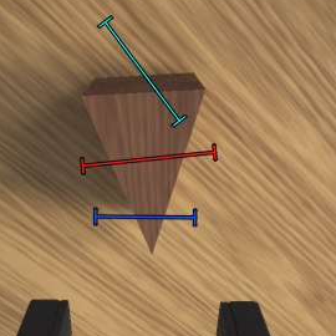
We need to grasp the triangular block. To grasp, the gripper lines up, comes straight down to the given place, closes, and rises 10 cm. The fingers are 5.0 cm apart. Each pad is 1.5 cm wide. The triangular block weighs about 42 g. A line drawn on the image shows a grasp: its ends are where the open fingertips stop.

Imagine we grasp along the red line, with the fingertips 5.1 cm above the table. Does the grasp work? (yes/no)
no
